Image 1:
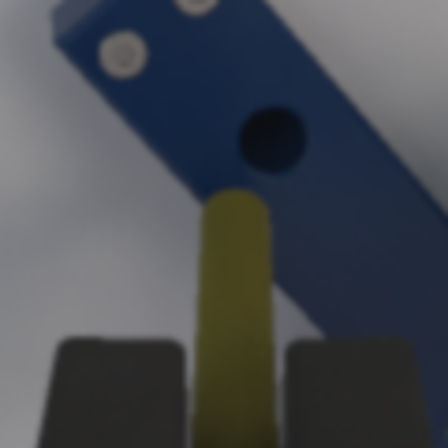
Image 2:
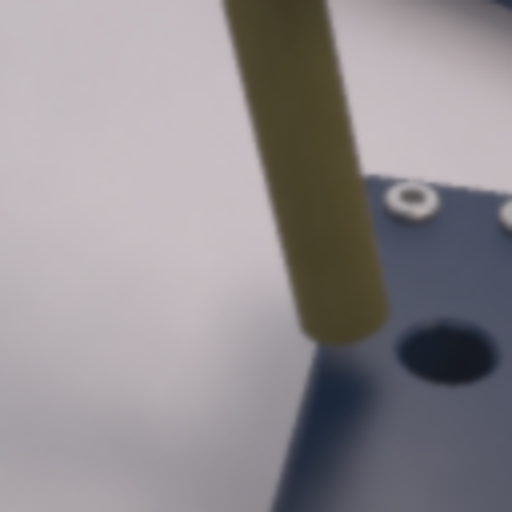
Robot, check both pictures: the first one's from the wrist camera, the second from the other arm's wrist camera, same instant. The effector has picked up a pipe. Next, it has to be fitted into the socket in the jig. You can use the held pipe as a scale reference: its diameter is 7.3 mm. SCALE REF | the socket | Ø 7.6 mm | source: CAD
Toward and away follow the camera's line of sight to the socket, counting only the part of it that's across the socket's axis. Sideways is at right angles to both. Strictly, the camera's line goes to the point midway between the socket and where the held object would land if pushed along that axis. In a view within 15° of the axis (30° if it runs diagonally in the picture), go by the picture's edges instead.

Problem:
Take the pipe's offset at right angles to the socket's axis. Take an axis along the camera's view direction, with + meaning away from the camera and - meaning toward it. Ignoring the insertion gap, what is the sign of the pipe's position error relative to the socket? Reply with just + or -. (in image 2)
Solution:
-
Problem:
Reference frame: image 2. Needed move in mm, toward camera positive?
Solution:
-1.6 mm
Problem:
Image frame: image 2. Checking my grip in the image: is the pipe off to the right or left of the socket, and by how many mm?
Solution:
Left, 8.5 mm
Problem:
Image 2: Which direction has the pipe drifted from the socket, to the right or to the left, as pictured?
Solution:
It has drifted to the left.
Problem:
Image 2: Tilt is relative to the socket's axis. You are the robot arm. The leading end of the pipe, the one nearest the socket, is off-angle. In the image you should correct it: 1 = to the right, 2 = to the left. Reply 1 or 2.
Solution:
2
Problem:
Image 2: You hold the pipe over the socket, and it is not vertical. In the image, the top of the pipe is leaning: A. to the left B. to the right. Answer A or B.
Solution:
A
